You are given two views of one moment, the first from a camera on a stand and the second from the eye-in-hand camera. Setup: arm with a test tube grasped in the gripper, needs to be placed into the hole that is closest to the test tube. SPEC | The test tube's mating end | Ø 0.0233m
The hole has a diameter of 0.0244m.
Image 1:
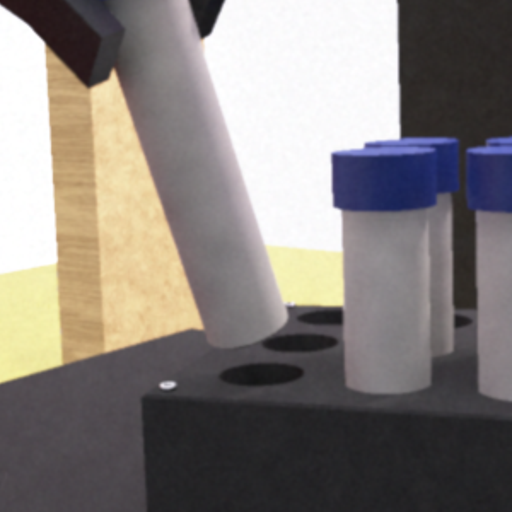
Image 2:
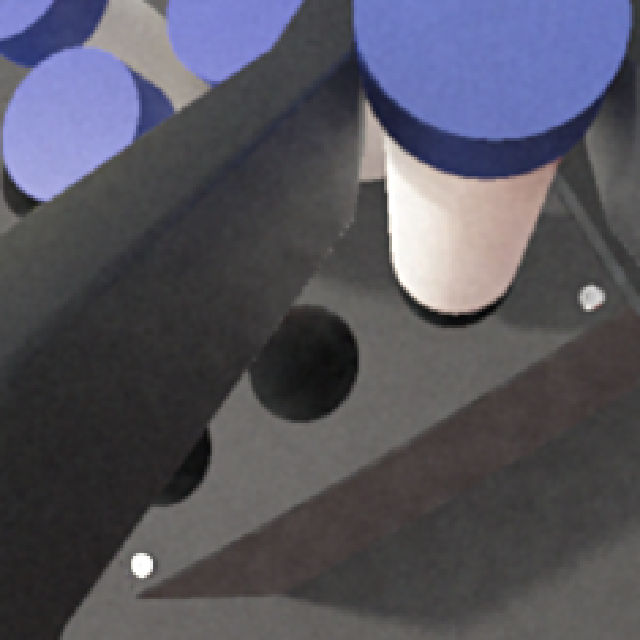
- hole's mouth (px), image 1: (261, 374)
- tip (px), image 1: (248, 329)
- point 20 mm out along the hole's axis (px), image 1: (259, 304)
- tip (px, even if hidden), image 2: (455, 251)
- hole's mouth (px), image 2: (455, 267)
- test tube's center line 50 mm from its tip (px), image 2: (467, 178)
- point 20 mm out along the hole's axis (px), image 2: (423, 244)
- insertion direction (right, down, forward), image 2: [0.32, 0.36, 0.88]
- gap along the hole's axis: 13.5 mm
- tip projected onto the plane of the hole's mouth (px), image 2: (475, 267)
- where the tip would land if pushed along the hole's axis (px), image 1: (250, 377)
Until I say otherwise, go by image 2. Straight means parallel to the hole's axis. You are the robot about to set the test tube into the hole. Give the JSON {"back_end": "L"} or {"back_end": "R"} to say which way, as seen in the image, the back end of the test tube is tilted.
{"back_end": "R"}
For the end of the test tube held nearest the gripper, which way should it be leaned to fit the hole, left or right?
left
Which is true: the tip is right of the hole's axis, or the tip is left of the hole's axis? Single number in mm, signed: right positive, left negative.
4.1
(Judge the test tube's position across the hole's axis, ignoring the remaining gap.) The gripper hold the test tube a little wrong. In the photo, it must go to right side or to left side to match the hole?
Left side
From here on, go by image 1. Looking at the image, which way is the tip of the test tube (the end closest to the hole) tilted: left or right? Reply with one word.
right
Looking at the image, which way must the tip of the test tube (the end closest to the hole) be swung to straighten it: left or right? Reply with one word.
left
